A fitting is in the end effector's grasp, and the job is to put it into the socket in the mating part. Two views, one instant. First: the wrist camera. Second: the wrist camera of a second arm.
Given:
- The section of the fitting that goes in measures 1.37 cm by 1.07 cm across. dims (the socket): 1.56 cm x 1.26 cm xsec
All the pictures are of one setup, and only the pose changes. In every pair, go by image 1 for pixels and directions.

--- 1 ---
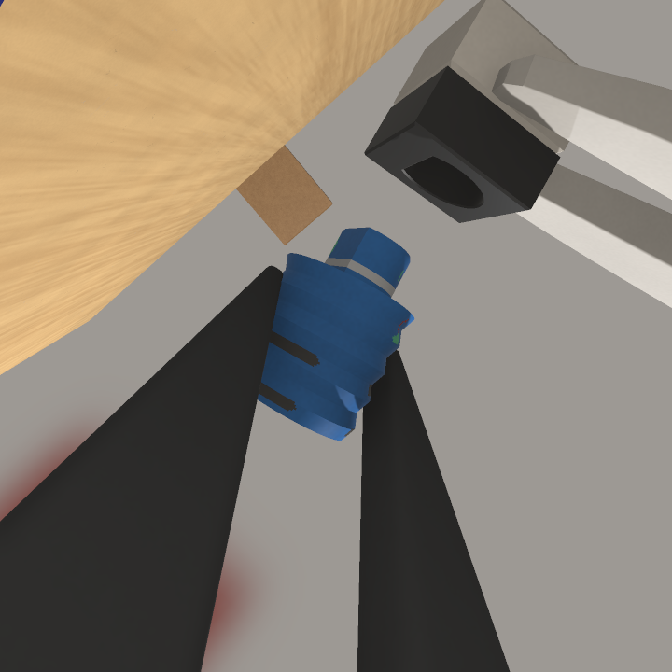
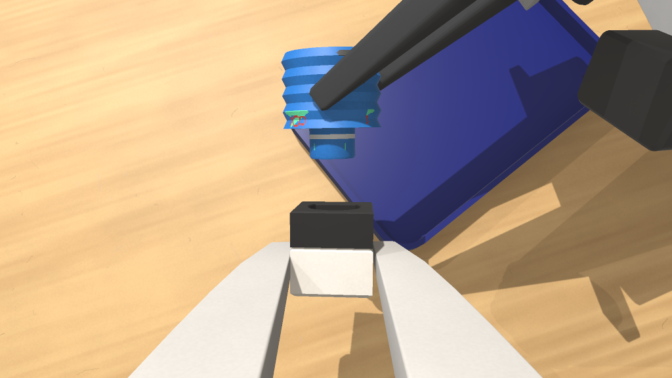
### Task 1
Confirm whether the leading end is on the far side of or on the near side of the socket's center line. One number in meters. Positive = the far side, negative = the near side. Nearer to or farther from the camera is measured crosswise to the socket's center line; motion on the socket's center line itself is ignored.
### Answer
0.000

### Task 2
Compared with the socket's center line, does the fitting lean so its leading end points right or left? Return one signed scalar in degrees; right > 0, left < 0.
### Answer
-1

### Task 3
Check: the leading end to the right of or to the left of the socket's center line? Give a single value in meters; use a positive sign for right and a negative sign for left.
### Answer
-0.004

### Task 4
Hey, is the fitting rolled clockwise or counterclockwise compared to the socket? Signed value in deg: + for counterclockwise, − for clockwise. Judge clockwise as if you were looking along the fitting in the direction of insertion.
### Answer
-5

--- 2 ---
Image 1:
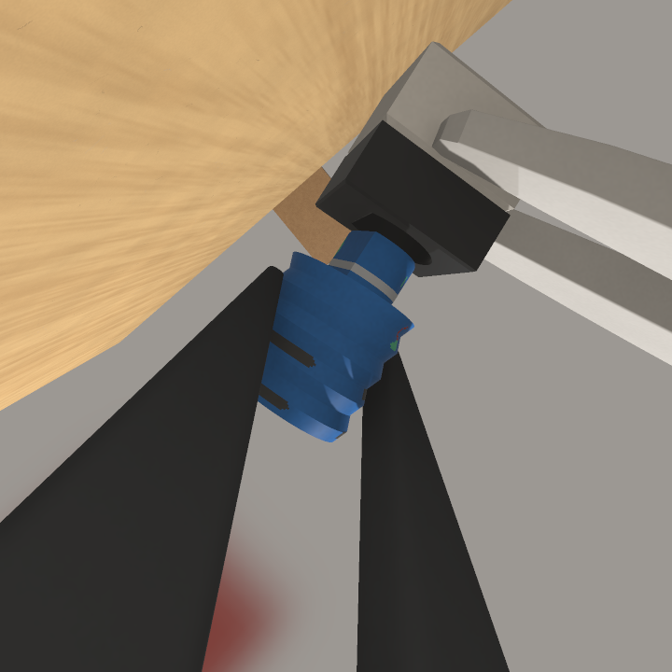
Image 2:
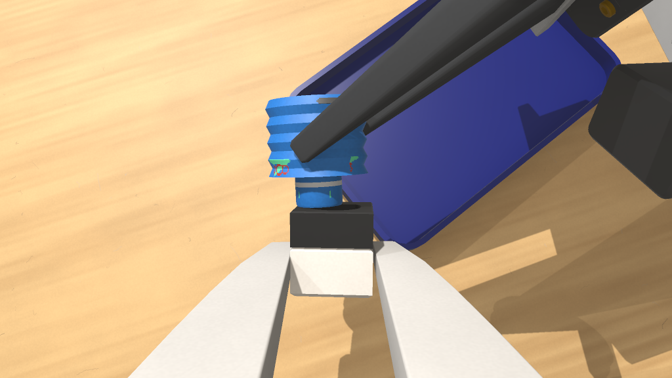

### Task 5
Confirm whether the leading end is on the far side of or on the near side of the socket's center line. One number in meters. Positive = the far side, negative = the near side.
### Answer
0.004

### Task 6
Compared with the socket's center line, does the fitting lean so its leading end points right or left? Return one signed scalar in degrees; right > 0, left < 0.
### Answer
1

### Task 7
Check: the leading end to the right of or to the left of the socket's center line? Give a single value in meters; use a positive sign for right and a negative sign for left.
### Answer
0.000

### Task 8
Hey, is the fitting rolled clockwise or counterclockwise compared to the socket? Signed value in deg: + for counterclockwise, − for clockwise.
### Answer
-9

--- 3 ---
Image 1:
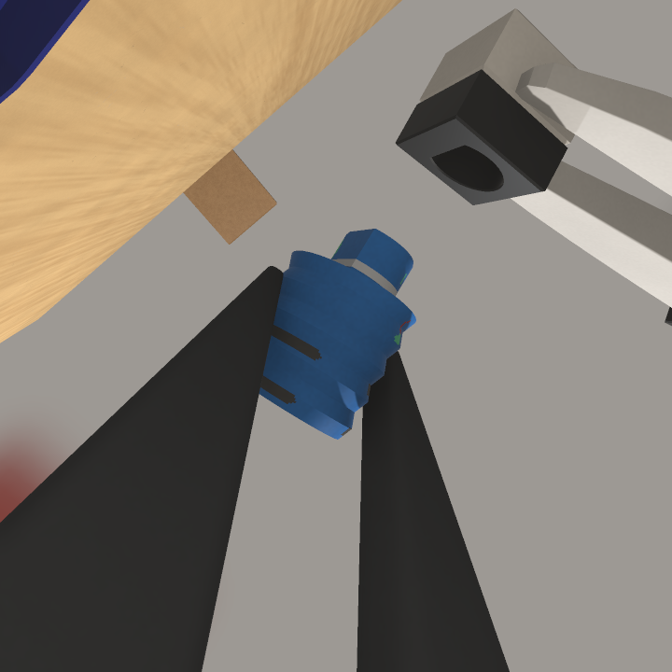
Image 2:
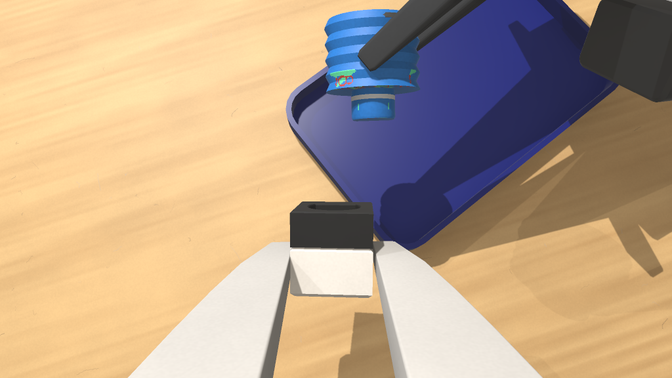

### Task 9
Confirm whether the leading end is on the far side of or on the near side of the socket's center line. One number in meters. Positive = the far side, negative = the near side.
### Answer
-0.015

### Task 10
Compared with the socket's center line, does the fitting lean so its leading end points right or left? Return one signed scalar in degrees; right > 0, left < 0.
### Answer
2

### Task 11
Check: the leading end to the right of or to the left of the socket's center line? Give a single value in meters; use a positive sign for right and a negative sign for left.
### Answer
-0.007

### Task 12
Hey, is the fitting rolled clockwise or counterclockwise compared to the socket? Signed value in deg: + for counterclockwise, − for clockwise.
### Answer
0

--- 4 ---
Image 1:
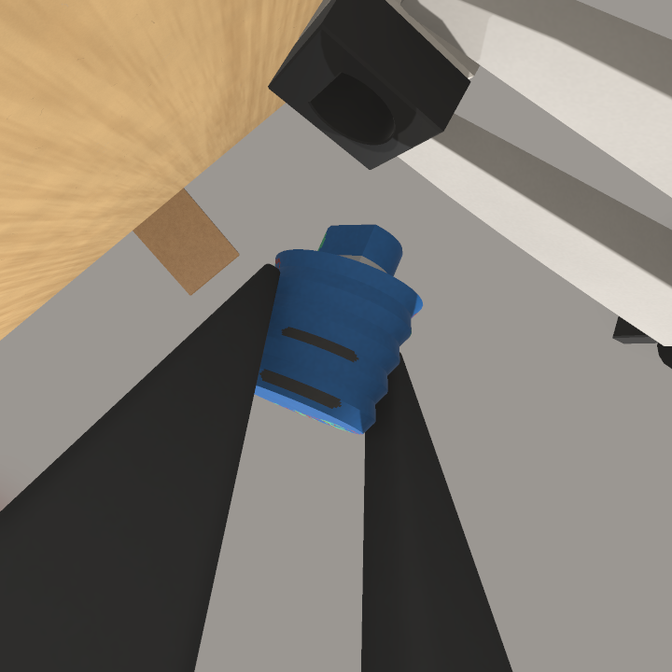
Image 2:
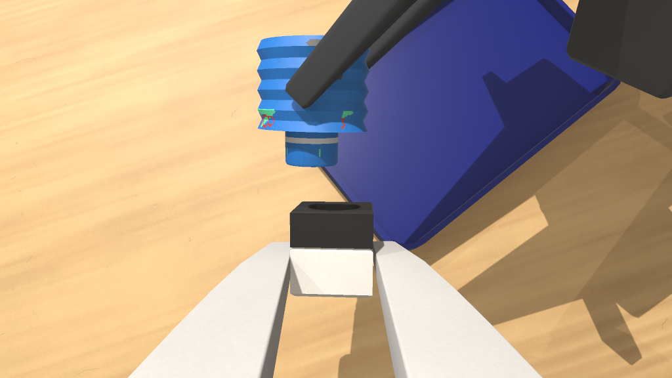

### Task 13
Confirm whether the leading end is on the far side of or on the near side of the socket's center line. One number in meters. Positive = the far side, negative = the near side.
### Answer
0.009

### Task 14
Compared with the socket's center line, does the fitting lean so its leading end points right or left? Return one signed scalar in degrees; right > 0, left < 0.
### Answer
-5

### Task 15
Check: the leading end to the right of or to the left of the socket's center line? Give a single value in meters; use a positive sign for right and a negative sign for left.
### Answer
0.013

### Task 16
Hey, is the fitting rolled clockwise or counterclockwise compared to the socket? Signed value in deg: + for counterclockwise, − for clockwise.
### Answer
-18

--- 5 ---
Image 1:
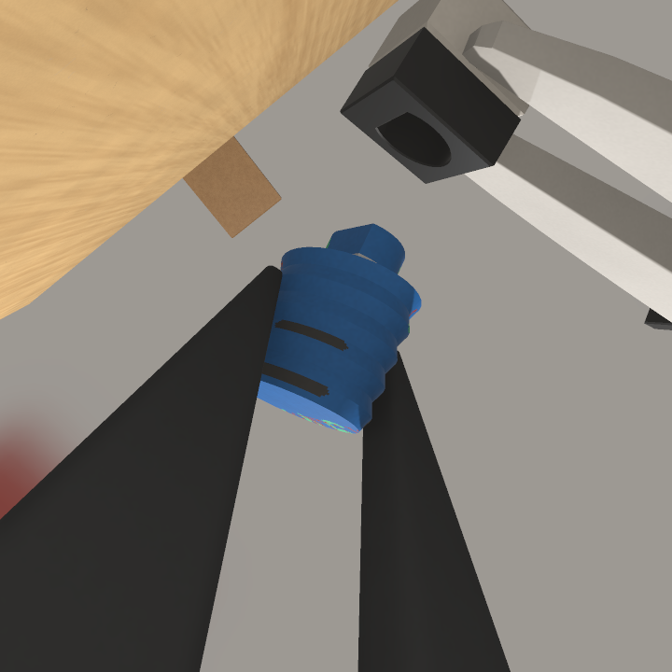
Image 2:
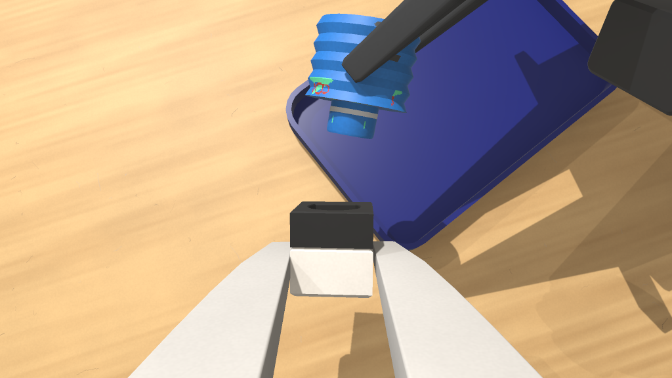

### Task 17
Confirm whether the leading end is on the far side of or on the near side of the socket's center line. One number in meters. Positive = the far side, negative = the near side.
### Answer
-0.004

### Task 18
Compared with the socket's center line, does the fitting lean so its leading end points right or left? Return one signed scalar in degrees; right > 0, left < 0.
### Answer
-5

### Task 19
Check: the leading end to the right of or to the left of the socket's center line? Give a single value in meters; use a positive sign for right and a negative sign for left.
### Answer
0.003

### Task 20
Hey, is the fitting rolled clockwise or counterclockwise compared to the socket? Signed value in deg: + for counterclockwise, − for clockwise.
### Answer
-9
